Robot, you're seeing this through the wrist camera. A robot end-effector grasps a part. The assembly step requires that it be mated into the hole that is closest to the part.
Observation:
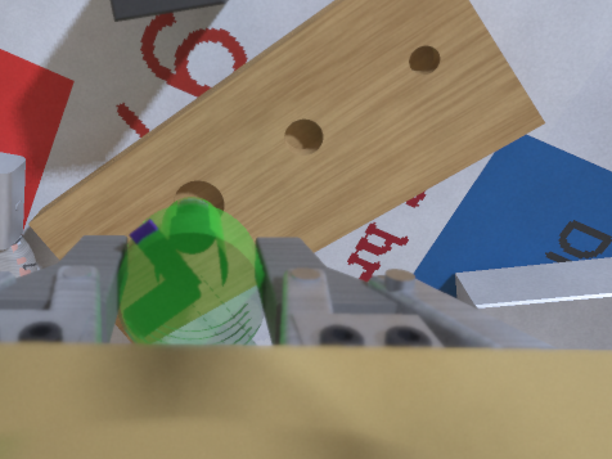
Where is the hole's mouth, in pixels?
(198,204)

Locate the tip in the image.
(191,218)

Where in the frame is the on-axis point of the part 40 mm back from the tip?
(191,288)

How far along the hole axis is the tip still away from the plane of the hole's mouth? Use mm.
10 mm

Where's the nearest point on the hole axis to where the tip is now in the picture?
(194,220)

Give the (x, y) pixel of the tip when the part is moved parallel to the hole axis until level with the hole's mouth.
(196,202)

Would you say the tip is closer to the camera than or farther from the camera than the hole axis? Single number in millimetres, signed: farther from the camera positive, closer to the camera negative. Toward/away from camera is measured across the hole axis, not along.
0

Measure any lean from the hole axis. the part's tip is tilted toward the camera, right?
no

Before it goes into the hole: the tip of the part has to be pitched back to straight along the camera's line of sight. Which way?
Toward the lens

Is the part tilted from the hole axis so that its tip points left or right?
Left

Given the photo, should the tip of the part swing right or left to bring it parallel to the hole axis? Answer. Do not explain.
Right
